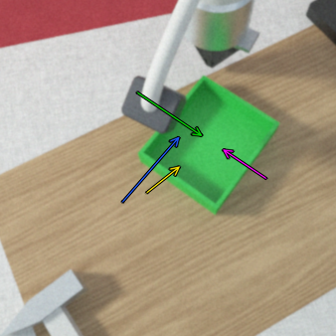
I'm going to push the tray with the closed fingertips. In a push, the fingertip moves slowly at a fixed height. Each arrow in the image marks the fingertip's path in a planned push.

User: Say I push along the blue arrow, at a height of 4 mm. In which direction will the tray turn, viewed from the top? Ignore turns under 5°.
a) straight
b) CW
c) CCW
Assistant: b
